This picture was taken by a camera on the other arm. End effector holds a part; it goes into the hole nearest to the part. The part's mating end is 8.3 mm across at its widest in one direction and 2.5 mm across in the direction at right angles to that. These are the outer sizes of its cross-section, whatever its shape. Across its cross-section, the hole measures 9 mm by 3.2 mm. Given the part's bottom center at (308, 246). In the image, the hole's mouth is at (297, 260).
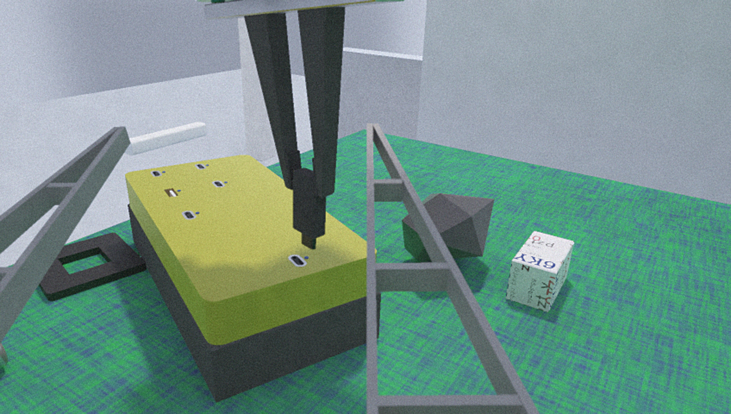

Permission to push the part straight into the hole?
No. Turn the part 13° clockwise, as seen from its top. Shift the part 0.0050 m left and 0.0013 m to the far side. Then slide it straight in.
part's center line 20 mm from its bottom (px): (309, 203)
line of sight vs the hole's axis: 60°
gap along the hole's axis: 0.0077 m
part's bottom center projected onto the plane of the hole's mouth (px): (308, 261)
